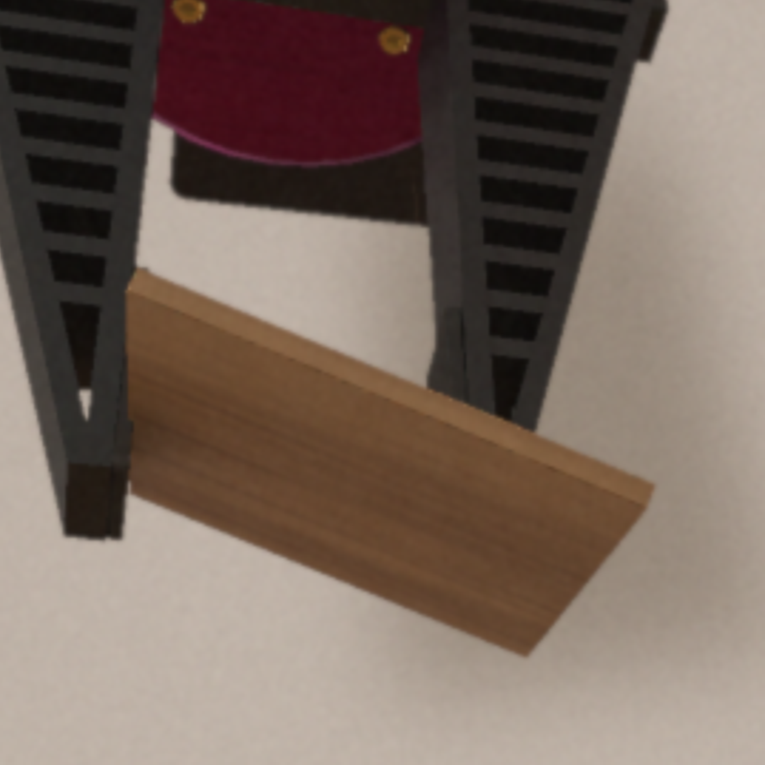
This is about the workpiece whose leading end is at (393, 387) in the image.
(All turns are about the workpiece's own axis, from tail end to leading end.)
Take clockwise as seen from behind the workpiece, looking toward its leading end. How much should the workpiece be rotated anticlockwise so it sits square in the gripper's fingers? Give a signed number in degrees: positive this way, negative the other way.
-18
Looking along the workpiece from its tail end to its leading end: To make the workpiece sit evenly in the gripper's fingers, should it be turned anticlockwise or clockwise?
Clockwise
